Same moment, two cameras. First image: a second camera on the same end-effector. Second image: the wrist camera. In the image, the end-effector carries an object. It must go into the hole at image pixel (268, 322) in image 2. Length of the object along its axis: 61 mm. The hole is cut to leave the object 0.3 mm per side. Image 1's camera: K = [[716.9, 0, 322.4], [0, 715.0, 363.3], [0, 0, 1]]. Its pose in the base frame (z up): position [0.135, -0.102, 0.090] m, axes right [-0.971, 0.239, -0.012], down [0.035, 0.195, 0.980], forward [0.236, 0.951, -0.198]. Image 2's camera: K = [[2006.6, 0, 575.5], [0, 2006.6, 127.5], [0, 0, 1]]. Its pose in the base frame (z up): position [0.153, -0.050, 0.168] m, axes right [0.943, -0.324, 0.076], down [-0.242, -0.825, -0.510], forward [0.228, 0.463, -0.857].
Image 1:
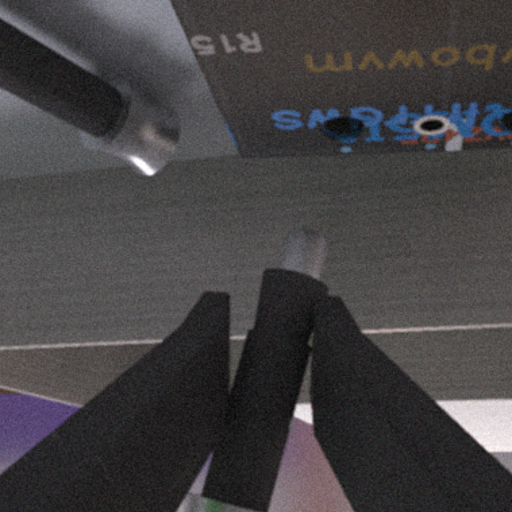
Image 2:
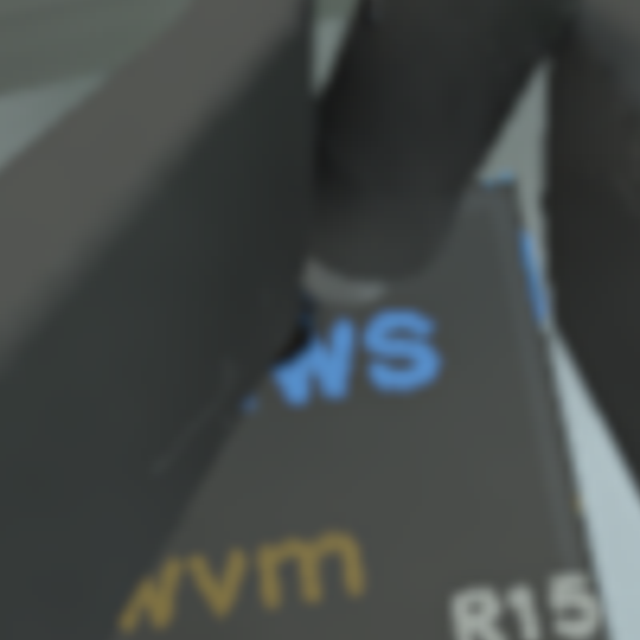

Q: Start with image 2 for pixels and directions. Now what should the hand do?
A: Tilt the object's tail end 14° left, pivoting on its tip. Shift the object 5.5 mm left and 7.8 mm farther from the camera. Then slide it straight in.
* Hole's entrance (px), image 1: [343, 129]
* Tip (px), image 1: [308, 235]
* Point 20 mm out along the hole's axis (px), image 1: [342, 227]
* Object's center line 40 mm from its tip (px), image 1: [246, 459]
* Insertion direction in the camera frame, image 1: [0.01, -0.98, 0.20]
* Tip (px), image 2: [338, 263]
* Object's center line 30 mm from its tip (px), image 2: [452, 23]
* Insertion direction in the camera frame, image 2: [-0.08, 0.51, 0.86]
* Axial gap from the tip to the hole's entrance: 24.5 mm
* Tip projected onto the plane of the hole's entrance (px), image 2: [346, 403]
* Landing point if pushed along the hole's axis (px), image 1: [311, 107]
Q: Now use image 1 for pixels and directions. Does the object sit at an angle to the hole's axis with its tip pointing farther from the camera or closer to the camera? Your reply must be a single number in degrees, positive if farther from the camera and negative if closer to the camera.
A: 0
